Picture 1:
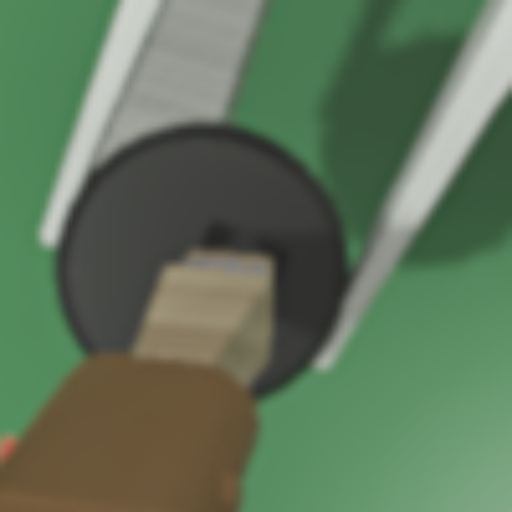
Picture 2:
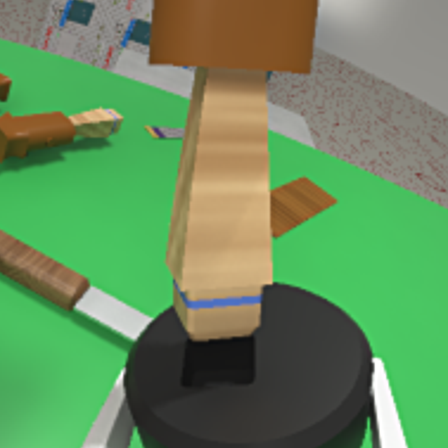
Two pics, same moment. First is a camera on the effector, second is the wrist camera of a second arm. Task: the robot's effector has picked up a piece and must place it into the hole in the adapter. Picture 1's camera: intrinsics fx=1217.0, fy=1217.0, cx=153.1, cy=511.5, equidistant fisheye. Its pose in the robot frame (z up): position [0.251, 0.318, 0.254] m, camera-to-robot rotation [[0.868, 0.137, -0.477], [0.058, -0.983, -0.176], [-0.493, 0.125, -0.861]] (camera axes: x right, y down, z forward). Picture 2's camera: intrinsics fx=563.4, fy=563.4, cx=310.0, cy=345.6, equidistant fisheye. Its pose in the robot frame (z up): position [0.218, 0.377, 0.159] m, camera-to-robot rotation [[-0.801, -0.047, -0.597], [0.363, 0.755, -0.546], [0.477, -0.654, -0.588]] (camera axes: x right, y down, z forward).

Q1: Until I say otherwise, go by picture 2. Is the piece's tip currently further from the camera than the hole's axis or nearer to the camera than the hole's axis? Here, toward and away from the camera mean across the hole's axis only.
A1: further
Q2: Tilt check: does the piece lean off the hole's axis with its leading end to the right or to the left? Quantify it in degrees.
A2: 9° left
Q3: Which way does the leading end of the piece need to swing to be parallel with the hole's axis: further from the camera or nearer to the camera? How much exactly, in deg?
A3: 14° further
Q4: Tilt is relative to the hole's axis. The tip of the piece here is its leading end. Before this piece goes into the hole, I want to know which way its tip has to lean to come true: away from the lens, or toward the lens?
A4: Away from the lens
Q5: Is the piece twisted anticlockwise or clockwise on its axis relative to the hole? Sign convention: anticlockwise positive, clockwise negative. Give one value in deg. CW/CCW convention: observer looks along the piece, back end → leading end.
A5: 19
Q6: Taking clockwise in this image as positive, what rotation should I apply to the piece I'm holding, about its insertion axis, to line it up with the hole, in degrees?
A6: +19°
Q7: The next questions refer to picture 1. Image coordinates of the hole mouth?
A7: (236, 273)
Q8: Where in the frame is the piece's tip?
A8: (232, 289)
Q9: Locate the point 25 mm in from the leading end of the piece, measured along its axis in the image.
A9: (189, 361)
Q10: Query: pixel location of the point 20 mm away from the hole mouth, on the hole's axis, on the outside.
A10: (236, 295)
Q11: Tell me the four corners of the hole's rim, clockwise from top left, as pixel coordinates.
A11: (212, 220), (289, 250), (259, 325), (182, 296)
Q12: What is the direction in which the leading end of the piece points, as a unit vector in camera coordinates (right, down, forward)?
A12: [0.26, -0.51, 0.82]
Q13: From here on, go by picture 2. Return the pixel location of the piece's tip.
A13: (214, 324)
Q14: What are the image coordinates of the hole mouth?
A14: (218, 358)
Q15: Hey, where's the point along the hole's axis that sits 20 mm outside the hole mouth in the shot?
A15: (204, 259)
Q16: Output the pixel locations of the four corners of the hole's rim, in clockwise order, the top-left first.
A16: (186, 336), (253, 333), (253, 383), (180, 386)
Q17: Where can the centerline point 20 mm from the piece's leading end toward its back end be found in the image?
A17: (220, 202)
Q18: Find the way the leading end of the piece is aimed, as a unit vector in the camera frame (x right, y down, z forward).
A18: [-0.11, 0.88, 0.47]
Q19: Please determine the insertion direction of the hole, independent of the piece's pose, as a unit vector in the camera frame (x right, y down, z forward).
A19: [-0.01, 0.72, 0.69]
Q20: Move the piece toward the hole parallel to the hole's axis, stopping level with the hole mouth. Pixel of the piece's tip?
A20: (218, 352)
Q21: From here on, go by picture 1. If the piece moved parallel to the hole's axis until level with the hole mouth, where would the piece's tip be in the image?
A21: (232, 282)
